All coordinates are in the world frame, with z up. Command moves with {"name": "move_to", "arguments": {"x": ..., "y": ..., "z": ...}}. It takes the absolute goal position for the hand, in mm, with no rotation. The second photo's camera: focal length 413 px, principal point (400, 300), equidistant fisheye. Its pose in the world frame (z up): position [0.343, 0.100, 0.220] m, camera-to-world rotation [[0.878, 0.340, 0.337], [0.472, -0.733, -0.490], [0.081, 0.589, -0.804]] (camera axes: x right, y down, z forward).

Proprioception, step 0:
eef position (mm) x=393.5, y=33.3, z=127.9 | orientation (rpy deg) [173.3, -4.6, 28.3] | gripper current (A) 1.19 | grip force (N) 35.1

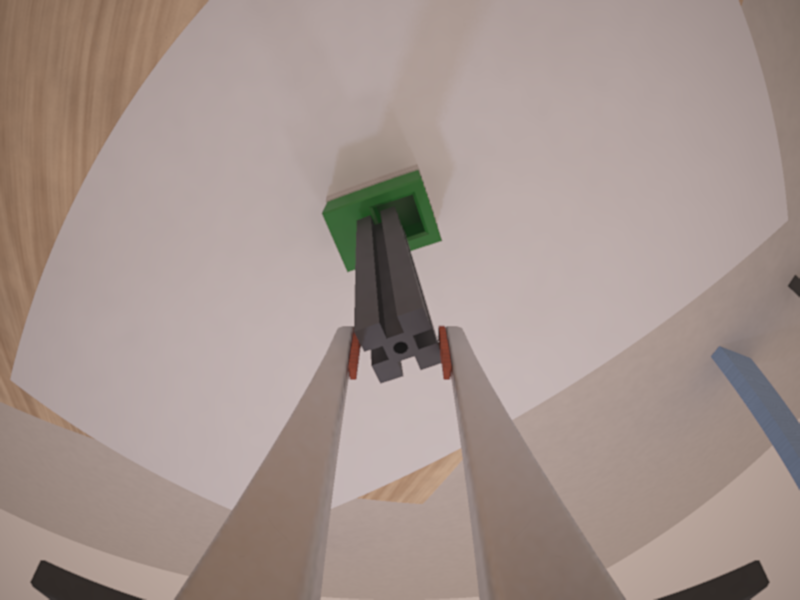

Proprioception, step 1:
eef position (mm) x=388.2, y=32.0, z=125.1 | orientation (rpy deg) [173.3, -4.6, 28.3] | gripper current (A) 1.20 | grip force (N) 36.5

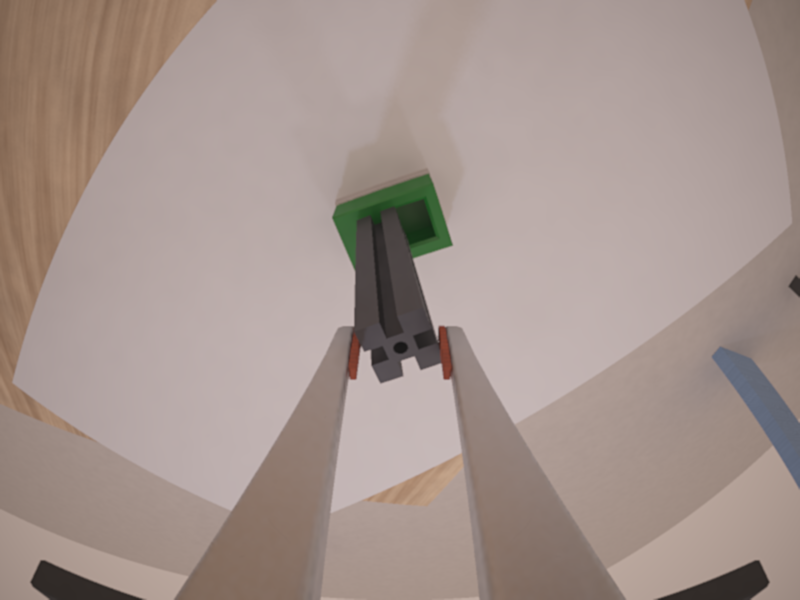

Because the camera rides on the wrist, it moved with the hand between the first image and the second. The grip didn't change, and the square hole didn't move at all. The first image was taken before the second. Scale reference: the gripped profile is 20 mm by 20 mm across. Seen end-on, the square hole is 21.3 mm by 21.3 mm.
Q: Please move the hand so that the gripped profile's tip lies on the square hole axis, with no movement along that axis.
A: {"name": "move_to", "arguments": {"x": 399.4, "y": 40.7, "z": 125.4}}

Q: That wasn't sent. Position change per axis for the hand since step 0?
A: x=-5.3, y=-1.3, z=-2.8

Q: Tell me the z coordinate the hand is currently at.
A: 125.1 mm
